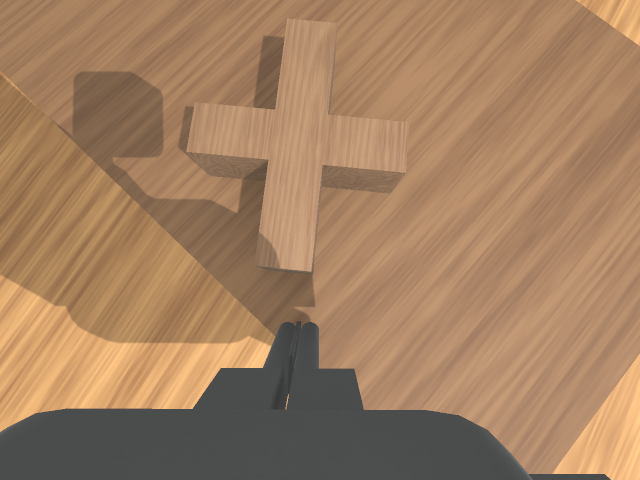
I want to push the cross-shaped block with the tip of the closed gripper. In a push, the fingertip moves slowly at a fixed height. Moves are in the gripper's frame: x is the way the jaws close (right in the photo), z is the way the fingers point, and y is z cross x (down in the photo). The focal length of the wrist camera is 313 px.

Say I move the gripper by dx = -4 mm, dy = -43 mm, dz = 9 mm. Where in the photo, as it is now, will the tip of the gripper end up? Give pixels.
(292, 246)

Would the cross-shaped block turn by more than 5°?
No.
